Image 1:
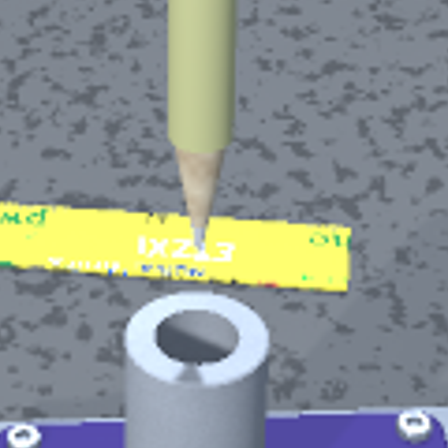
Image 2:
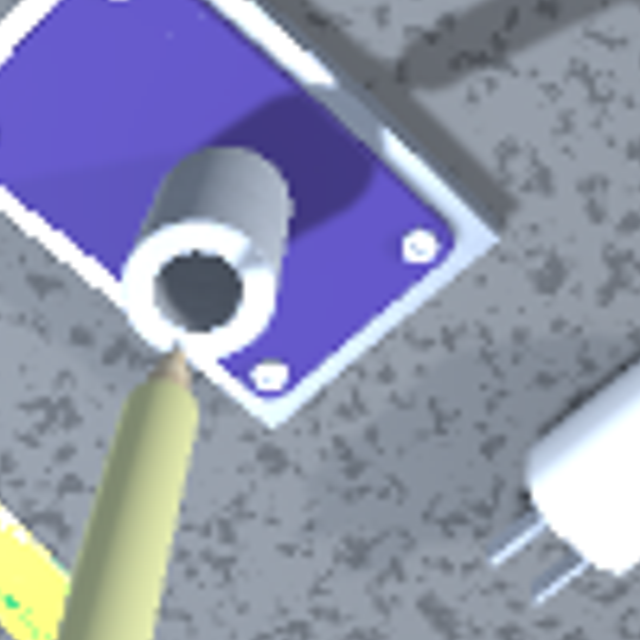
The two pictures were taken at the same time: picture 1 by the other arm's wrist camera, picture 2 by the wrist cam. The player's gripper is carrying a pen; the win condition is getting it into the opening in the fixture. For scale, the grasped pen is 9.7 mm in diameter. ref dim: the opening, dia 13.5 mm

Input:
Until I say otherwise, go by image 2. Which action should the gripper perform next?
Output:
It's lined up and straight, so slide it straight in.
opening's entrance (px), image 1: (196, 336)
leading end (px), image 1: (199, 249)
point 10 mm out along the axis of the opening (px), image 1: (198, 287)
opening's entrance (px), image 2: (197, 292)
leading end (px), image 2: (179, 341)
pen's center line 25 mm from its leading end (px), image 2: (156, 425)
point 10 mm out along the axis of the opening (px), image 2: (190, 318)
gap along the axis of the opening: 16.8 mm
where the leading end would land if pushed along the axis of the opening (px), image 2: (193, 295)
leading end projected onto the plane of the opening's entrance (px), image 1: (197, 333)
